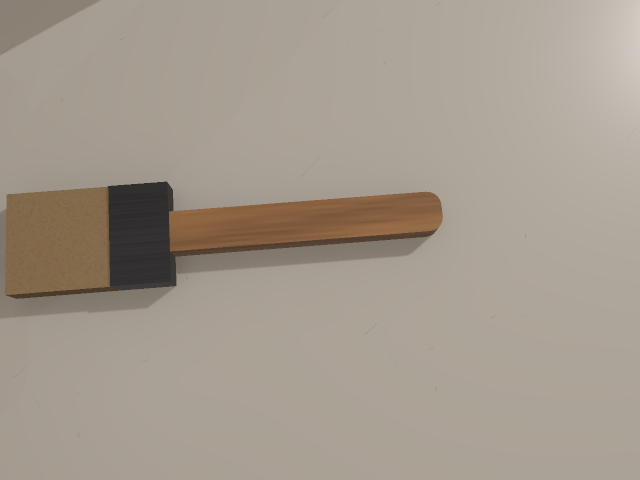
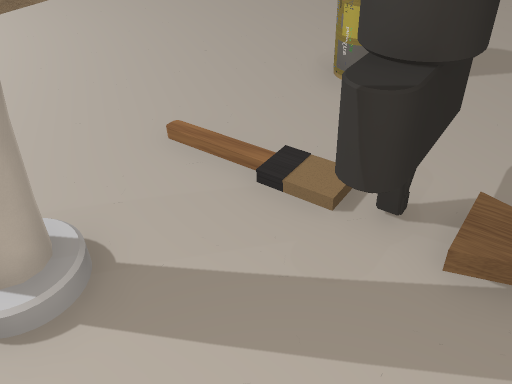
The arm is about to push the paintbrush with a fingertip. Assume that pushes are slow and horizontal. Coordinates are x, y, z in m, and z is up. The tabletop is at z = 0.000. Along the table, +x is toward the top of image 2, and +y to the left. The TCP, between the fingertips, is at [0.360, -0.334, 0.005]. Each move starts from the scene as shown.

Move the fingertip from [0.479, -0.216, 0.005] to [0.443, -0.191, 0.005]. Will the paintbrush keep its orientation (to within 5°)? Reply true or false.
false

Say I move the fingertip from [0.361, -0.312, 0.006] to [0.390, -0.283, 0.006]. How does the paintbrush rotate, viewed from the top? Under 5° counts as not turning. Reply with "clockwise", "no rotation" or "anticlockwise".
no rotation

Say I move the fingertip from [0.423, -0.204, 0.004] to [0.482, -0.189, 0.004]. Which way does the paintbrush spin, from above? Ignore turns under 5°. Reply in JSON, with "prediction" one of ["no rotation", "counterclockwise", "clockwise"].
{"prediction": "clockwise"}
